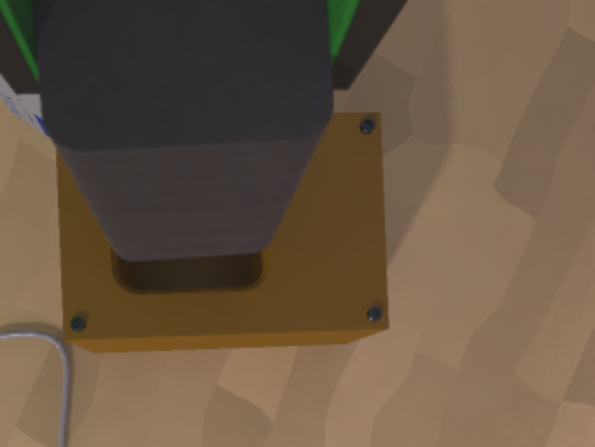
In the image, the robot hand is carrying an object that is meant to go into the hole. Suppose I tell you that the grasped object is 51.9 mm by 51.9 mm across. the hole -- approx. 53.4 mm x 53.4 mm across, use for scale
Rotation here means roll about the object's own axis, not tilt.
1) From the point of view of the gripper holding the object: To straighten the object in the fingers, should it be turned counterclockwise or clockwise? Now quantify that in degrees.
Clockwise, 2°
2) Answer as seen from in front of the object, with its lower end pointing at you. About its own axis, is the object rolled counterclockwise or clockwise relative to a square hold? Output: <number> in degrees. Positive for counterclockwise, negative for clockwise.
-2
